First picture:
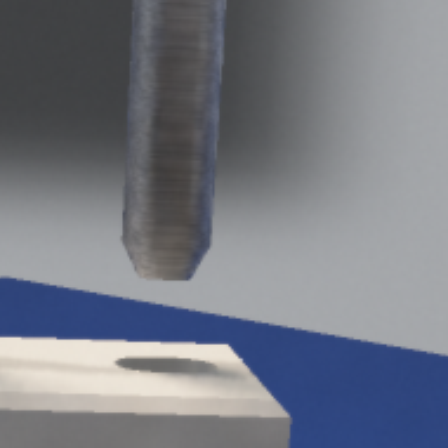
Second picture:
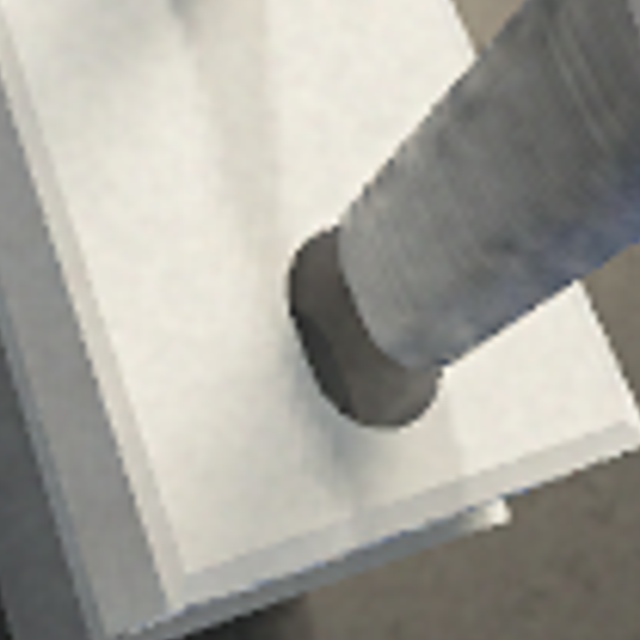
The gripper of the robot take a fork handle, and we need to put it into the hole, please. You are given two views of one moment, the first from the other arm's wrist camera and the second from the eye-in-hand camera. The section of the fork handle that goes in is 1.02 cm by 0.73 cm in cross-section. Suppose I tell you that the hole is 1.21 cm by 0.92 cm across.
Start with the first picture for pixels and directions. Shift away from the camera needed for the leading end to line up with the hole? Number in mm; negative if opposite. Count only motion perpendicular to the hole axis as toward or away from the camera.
-1

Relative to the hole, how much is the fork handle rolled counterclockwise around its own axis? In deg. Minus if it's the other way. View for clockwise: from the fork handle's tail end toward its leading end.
0.0

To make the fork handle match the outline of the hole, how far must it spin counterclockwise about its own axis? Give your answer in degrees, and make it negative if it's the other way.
0.0

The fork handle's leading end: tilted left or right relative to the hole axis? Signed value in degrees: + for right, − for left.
0.1
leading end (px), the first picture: (164, 277)
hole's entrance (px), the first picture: (165, 364)
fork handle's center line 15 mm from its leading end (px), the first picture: (171, 144)
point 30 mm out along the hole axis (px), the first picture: (181, 99)
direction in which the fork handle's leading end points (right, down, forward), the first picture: [-0.05, 0.97, 0.25]
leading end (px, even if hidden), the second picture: (394, 287)
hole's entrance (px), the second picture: (363, 325)
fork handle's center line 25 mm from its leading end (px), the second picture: (475, 214)
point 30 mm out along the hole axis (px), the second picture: (453, 248)
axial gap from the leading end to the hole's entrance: 10 mm
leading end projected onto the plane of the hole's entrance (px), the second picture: (367, 311)
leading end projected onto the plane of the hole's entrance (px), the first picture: (159, 363)
